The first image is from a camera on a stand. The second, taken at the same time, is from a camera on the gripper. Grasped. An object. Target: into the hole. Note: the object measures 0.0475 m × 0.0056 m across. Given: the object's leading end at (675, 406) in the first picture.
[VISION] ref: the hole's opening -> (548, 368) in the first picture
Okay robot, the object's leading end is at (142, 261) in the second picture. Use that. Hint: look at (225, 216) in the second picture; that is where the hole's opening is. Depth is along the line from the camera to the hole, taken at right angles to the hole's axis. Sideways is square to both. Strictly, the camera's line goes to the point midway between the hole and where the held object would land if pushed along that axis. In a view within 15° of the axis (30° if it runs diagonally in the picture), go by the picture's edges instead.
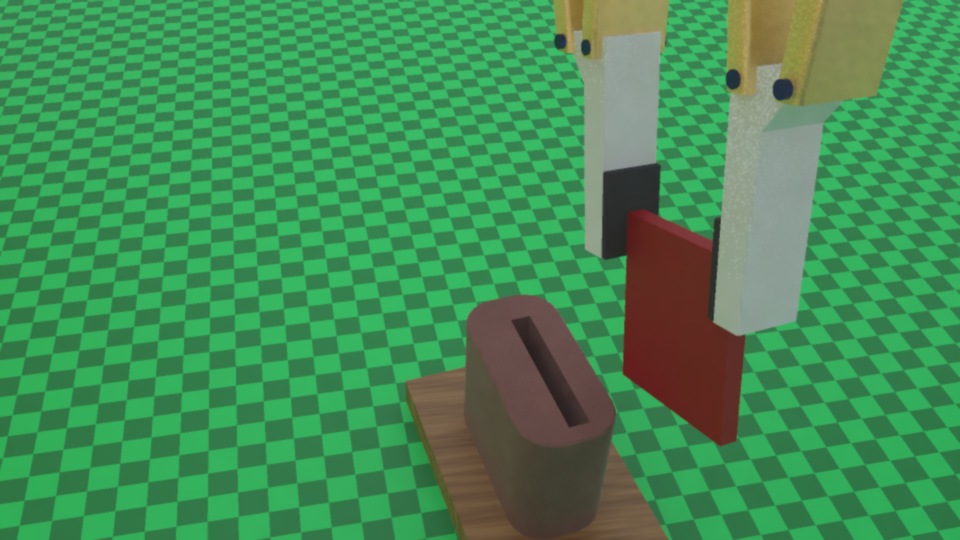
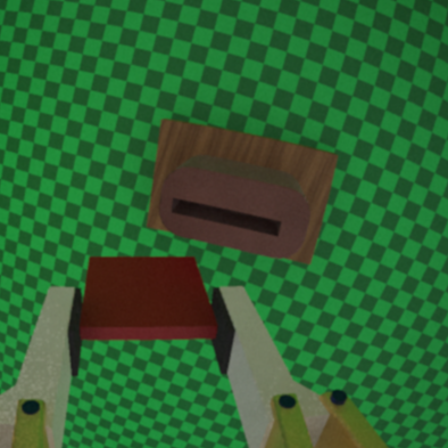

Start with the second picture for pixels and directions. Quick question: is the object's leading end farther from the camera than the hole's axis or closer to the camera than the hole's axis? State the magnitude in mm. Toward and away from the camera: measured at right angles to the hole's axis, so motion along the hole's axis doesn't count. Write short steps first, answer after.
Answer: The second picture: leading end at (142, 261), hole at (225, 216)
The first picture: leading end at (675, 406), hole at (548, 368)
Let g be the gap along the axis, d the offset away from the second picture's camera, and s the offset to the right in the second picture
s ≈ -21.7 mm
In the second picture it looks 31.1 mm out along the axis: 0.27 g + 0.94 d + 0.21 s = 31.1
In the first picture it looks -6.6 mm out along the axis: 0.69 g + 0.1 d + 0.71 s = -6.6
Solving: g = 7.6 mm, d = 35.8 mm
Answer: 35.8 mm farther
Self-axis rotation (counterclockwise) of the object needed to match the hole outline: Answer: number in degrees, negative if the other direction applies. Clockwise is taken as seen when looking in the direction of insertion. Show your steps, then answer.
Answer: Across its leading end, its midline runs from (89, 261) to (193, 261)
Matched to the hole, that would run from (89, 256) to (193, 266)
So it's rolled about 6° counterclockwise
Answer: -6
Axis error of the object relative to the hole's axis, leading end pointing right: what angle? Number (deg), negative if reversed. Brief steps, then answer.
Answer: Leading end at (142, 261)
50 mm back along its center line: (148, 327)
If it were straight, that would be at (102, 312)
The difference has a component of 46.9 px right
At about 2.87 px/mm, that's 46.9 / 2.87 = 16.3 mm
Its tail end leans asin(16.3 / 50) = 19° that way, so its leading end points left
Answer: -19
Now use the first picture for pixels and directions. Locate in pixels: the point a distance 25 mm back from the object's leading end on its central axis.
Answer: (679, 328)
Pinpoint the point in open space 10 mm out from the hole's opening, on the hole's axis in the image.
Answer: (550, 345)
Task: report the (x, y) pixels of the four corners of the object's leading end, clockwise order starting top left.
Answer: (622, 374), (637, 370), (736, 441), (720, 447)
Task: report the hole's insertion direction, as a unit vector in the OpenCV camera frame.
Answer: [-0.03, 0.76, 0.65]
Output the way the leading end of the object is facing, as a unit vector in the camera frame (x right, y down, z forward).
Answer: [0.03, 0.93, 0.36]
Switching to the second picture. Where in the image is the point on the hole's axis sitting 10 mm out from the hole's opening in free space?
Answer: (223, 222)
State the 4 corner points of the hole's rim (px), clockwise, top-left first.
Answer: (173, 197), (281, 221), (278, 236), (170, 212)
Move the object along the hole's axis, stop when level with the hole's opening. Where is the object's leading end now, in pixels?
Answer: (146, 255)
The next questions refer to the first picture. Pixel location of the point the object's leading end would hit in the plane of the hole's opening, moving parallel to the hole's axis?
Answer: (671, 423)
